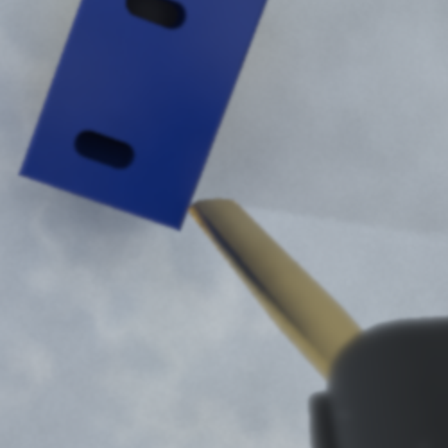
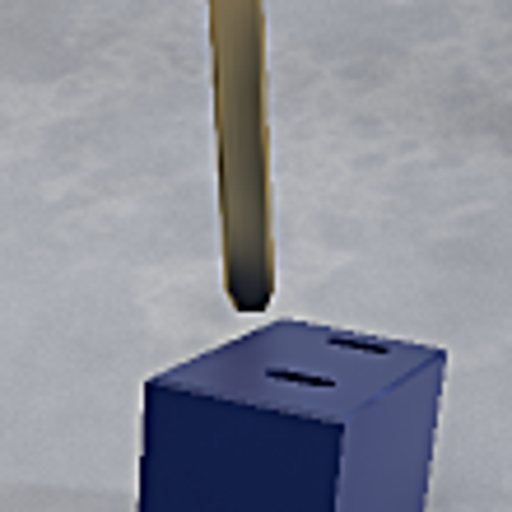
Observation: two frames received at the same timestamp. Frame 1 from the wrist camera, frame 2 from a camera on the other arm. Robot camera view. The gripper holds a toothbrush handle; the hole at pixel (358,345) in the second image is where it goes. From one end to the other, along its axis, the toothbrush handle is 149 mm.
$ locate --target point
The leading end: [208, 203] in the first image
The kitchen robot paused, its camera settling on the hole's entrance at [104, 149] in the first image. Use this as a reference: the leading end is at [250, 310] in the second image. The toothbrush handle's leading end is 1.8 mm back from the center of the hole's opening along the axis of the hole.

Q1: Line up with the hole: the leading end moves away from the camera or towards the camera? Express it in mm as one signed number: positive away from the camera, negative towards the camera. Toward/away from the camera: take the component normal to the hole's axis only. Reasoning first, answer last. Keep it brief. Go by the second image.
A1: Leading end at [250, 310], hole at [358, 345]
Gap along the axis ≈ 1.8 mm
Pushed straight in, it lands at [250, 320]
Its miss has a component of 13.1 px away from the camera
Scale that way ≈ 1.28 px/mm
Offset = 13.1 / 1.28 = 10.2 mm
Answer: -10.2
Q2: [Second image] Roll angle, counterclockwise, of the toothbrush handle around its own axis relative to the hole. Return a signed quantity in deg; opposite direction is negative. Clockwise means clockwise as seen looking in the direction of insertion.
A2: +23
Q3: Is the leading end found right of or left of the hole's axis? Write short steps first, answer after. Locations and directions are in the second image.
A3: Leading end at [250, 310], hole at [358, 345]
Gap along the axis ≈ 1.8 mm
Pushed straight in, it lands at [250, 320]
Its miss has a component of 110.3 px left
Scale that way ≈ 5.5 px/mm
Offset = 110.3 / 5.5 = 20.1 mm
Answer: Left
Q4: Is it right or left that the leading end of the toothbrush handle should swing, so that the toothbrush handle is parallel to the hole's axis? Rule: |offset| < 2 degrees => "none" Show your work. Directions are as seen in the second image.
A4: Leading end at [250, 310]
30 mm back along its center line: [242, 138]
If it were straight, that would be at [265, 140]
The difference has a component of 23.1 px left
At about 5.71 px/mm, that's 23.1 / 5.71 = 4.0 mm
Its back end leans asin(4.0 / 30) = 8° that way, so its leading end points right
Answer: Left
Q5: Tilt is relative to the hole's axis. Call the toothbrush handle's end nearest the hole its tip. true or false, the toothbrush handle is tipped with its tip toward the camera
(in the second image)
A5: true
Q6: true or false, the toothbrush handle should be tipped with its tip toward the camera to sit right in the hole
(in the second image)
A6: false
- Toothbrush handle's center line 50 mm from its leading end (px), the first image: [285, 289]
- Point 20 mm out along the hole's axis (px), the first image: [101, 166]
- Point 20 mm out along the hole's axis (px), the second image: [371, 231]
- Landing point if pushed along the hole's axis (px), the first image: [208, 201]
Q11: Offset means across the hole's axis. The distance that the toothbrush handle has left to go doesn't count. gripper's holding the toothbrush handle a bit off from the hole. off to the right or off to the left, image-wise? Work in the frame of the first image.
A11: to the right
